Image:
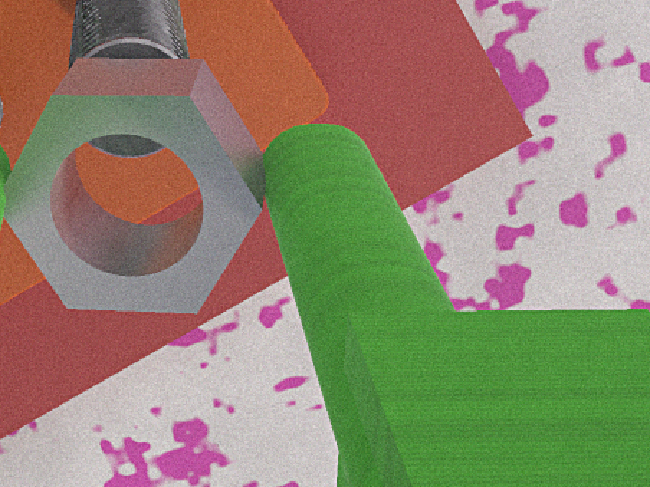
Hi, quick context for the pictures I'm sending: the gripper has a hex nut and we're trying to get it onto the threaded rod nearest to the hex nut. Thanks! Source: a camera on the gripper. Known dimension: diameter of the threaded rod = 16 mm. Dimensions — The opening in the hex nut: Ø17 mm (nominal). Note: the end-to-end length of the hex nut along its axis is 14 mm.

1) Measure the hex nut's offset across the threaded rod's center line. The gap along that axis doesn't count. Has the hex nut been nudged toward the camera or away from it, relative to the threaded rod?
Away from it
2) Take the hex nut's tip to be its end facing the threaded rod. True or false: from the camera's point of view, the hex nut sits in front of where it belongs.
False
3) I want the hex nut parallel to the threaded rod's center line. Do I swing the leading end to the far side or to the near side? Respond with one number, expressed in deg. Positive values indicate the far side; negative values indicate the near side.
-1
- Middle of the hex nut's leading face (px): [144, 160]
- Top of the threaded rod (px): [130, 100]
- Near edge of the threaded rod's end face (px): [127, 42]
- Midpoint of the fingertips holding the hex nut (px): [135, 167]
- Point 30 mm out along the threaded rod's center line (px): [134, 203]
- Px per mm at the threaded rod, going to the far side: 7.9
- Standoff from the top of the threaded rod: 2.7 mm
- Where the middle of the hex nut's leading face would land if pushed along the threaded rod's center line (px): [144, 151]
